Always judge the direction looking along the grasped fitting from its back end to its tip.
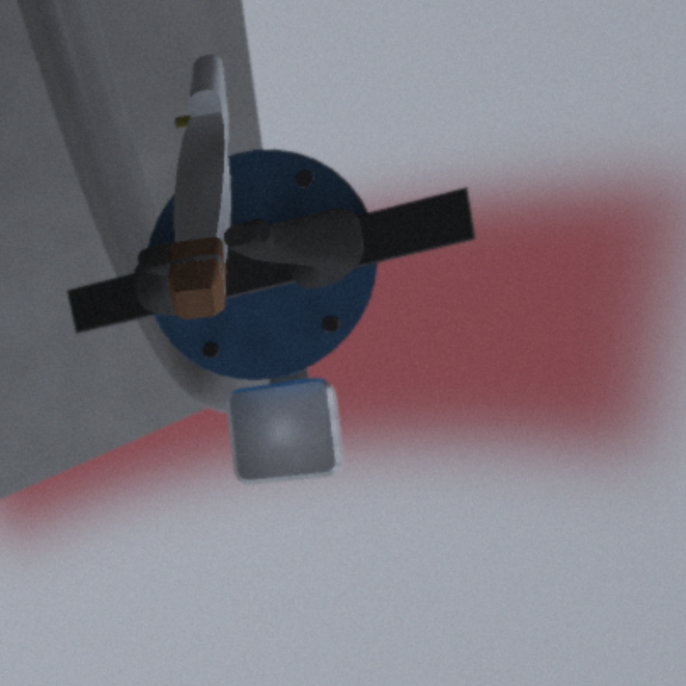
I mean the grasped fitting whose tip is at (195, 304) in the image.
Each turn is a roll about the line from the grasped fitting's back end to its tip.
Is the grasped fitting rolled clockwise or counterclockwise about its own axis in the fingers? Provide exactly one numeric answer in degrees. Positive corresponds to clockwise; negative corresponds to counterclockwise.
-7
